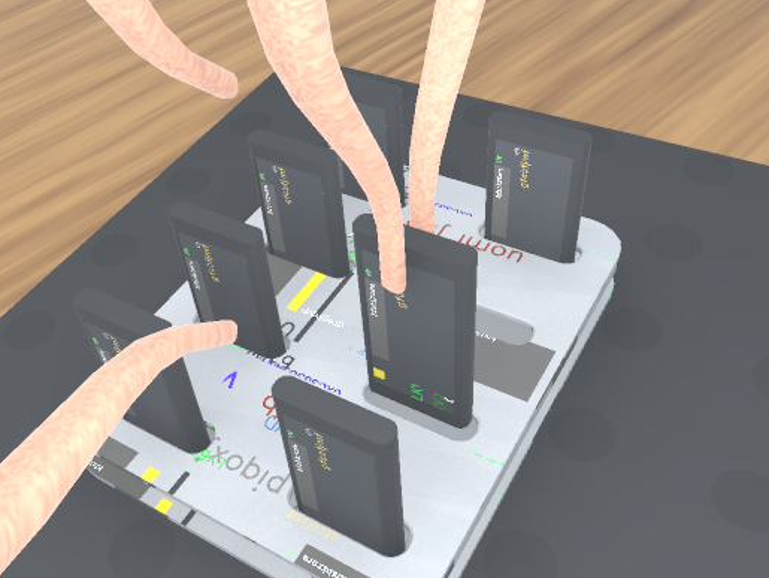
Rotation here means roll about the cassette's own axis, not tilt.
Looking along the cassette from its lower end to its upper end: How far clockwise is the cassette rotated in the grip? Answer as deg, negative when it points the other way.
6.1

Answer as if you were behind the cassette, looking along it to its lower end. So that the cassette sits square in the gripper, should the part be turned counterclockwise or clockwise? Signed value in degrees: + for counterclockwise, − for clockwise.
-6.1

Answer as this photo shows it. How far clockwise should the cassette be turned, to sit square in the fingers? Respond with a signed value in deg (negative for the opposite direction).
6.1

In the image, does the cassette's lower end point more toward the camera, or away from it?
away
